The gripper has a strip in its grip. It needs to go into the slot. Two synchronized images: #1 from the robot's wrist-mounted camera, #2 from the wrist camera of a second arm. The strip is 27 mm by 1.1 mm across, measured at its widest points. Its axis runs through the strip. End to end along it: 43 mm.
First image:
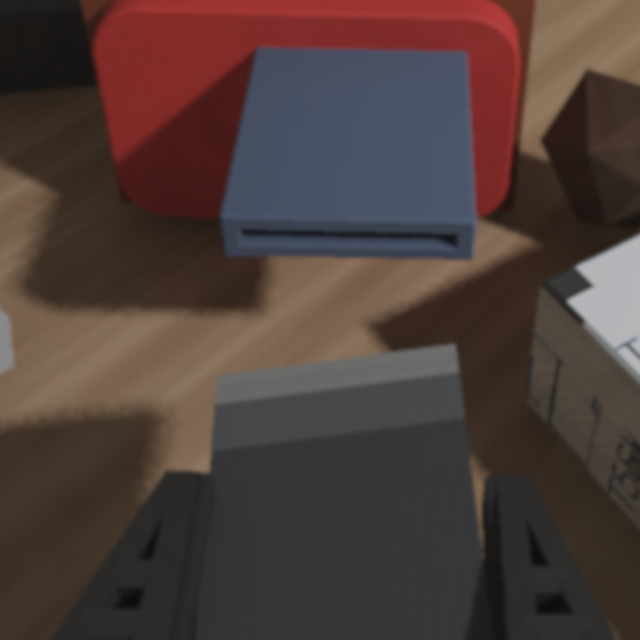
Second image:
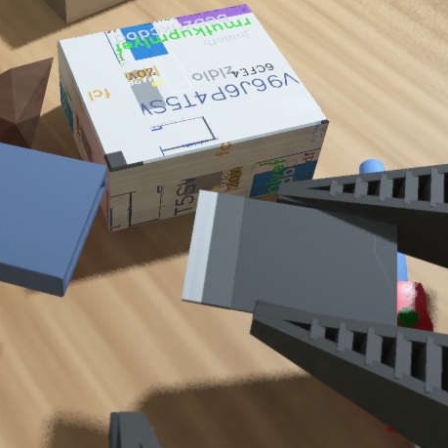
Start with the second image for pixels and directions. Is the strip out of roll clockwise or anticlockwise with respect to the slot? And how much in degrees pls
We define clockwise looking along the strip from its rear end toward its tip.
anticlockwise, 7.6°
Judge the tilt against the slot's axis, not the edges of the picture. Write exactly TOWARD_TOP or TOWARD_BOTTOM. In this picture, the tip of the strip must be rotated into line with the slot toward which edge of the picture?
TOWARD_TOP
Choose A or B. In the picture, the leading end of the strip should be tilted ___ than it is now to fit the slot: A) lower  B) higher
B
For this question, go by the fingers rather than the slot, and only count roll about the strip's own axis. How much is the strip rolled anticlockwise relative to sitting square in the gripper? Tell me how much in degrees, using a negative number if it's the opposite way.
7.6
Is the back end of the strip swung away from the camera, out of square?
Yes
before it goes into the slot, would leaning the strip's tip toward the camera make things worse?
yes
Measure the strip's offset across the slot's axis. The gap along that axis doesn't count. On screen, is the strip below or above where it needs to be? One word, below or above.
above
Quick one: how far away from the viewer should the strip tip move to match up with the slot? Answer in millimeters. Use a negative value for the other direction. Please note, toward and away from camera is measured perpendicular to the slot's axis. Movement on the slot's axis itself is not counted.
3.1
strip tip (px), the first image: (336, 362)
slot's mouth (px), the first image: (348, 239)
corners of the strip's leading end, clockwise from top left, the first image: (217, 375), (454, 344), (455, 350), (219, 381)
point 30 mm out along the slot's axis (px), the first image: (333, 430)
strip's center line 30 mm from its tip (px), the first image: (342, 622)
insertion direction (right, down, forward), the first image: [0.00, -0.62, 0.78]
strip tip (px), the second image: (190, 243)
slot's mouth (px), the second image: (86, 229)
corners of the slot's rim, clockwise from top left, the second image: (104, 179), (104, 186), (66, 283), (66, 276)
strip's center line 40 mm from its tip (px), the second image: (384, 276)
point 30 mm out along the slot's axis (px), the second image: (218, 260)
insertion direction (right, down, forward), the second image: [-0.95, -0.21, 0.23]
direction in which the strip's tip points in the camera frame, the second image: [-0.97, -0.15, 0.17]
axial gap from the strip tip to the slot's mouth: 23.7 mm
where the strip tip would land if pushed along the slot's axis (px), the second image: (86, 218)
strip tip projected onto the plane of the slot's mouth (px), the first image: (348, 218)
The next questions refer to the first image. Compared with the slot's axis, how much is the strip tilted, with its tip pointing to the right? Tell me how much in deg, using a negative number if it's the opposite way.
-4.6
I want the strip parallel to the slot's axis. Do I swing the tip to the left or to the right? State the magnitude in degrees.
right, 4.6°
